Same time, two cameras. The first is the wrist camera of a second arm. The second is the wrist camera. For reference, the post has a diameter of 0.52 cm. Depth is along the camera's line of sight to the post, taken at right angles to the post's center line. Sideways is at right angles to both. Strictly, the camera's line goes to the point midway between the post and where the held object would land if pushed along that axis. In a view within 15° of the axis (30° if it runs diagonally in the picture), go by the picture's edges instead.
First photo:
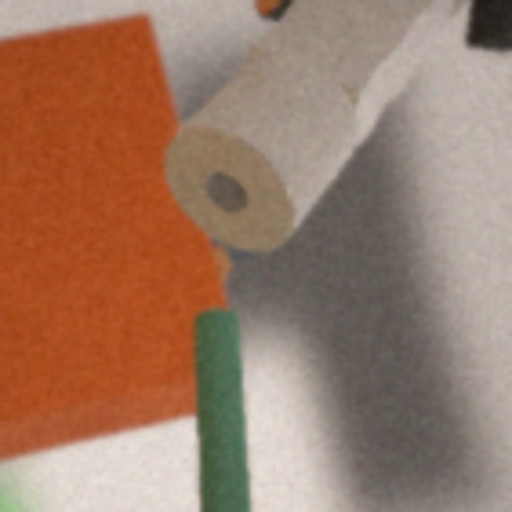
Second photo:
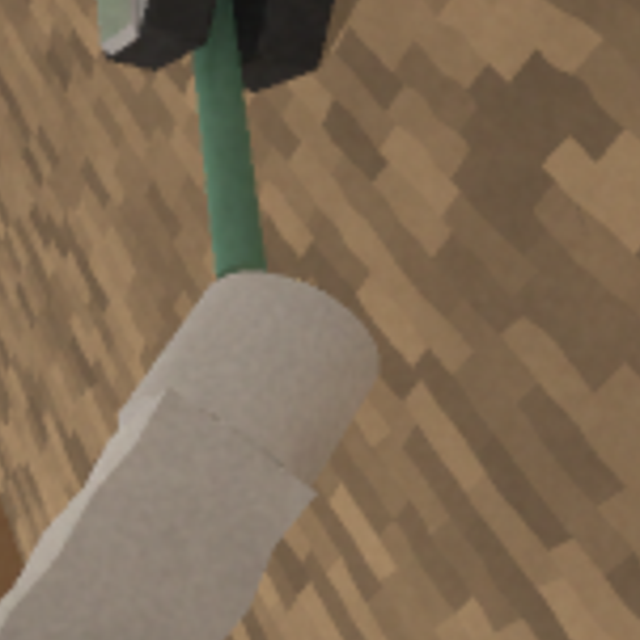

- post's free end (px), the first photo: x=216, y=320
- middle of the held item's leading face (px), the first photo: x=226, y=193
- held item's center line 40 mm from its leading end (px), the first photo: x=375, y=19
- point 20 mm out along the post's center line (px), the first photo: x=209, y=181
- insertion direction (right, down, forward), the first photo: [0.01, 0.84, -0.54]
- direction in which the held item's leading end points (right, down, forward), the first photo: [-0.55, 0.65, -0.53]
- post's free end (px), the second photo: x=241, y=276
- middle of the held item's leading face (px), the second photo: x=287, y=336
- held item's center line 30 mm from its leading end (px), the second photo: x=119, y=592
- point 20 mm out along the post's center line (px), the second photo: x=262, y=453
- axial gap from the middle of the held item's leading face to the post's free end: 11.4 mm
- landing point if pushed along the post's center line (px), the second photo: x=272, y=233
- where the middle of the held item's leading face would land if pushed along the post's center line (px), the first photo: x=231, y=279

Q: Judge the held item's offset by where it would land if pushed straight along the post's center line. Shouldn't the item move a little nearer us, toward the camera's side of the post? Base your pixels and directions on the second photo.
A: No

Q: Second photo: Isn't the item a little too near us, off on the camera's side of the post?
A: Yes

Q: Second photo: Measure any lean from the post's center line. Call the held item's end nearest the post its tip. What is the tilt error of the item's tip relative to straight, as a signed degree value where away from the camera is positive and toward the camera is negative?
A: +16°

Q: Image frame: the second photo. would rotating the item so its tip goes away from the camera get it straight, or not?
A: no

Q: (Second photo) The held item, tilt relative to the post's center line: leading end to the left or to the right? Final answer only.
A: right

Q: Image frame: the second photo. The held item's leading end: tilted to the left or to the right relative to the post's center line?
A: right

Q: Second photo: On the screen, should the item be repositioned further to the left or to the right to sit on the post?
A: It should be repositioned further to the left.

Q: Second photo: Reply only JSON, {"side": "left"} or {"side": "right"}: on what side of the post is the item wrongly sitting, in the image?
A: {"side": "right"}

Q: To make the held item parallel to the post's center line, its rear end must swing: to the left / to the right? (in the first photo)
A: left

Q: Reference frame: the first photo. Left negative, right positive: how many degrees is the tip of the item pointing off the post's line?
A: -33°
